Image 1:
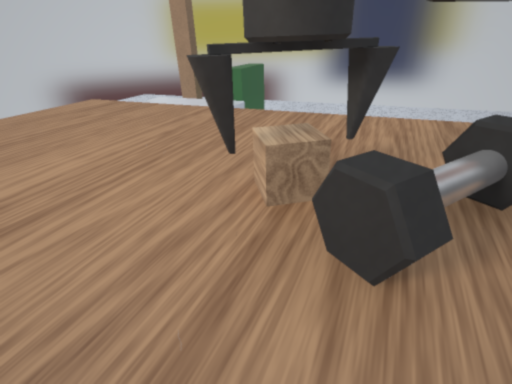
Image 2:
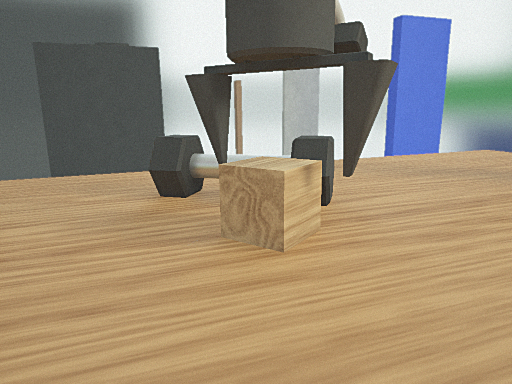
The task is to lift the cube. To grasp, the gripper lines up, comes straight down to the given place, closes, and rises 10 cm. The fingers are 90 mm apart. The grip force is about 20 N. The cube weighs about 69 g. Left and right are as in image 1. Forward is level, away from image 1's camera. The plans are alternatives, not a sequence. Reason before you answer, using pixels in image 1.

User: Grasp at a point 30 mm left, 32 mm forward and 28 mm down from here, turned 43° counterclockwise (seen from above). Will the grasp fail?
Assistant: Open fingertips: (224, 184) and (278, 149)
Their height above the table: 14 mm
Way in: clear.
The fingers overlap it by 34 mm from their tips.
They meet a corner or a slope.
That's too steep for friction to hold.
Answer: Yes.

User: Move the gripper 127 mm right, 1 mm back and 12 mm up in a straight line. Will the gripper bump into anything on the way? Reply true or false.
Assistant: Path of the gripper's tip: (293, 145) to (469, 124)
Height above the table: 42 mm to 54 mm
After 21 mm, a finger hits the cube at (264, 143).
Answer: true
